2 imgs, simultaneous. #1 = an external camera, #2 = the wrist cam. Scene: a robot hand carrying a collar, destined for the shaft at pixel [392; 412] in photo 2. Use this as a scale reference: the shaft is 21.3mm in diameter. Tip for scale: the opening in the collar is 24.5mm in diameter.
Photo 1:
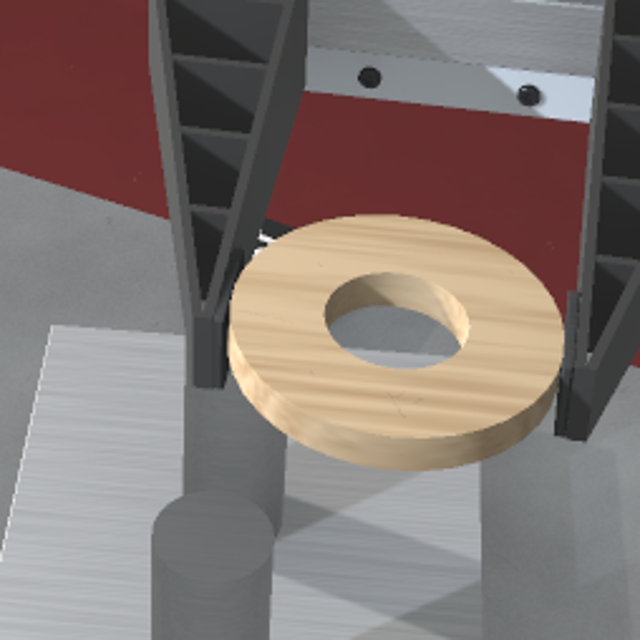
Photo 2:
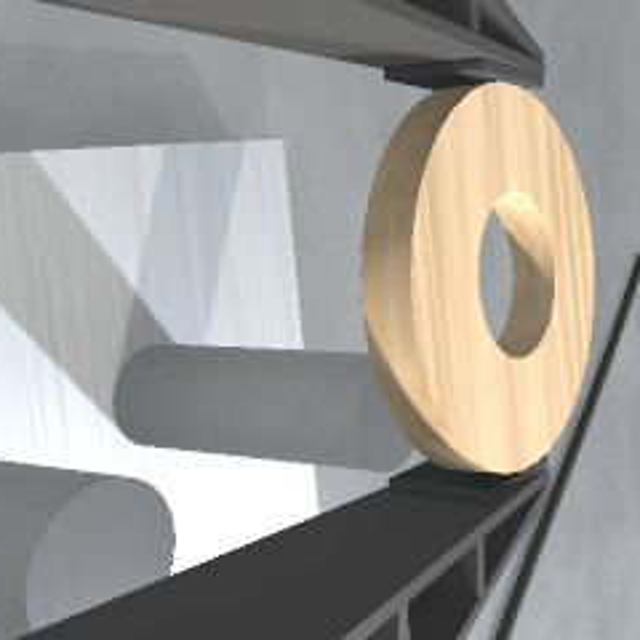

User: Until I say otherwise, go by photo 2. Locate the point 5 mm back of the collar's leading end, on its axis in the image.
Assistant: (504, 274)

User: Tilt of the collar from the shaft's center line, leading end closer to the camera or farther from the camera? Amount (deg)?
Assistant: 1° farther

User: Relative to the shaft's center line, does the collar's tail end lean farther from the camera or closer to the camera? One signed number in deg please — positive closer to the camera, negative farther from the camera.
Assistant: 1

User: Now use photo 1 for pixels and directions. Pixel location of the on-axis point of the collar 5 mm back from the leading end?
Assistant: (395, 331)

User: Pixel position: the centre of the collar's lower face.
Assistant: (392, 353)

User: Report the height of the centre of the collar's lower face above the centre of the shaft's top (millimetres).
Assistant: 30

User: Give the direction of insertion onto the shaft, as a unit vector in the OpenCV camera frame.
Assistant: [0.00, 0.83, 0.56]

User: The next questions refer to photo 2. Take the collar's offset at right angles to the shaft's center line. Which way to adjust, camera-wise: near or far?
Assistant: Far.

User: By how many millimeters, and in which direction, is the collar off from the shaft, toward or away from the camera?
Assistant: 24 mm toward the camera

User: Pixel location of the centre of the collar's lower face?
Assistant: (474, 275)

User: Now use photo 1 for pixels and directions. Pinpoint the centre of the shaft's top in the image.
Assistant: (212, 535)

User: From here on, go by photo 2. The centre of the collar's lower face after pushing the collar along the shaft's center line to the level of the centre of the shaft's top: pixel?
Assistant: (317, 274)

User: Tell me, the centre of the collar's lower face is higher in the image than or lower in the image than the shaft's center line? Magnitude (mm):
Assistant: 23 mm higher

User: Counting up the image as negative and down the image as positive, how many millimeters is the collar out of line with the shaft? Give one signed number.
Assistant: -23 mm

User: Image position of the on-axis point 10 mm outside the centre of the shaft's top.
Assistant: (439, 416)

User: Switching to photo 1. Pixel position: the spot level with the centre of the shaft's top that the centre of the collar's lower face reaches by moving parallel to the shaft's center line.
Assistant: (381, 476)

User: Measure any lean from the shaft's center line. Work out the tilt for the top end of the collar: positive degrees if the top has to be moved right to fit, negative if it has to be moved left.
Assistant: -2°

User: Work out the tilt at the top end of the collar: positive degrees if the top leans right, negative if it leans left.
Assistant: +2°

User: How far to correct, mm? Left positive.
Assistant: 29 mm

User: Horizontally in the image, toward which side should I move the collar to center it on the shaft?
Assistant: The left.

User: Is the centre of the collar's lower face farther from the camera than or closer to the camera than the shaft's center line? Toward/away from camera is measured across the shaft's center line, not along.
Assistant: farther

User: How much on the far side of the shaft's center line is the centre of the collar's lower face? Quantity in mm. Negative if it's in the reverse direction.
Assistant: 17
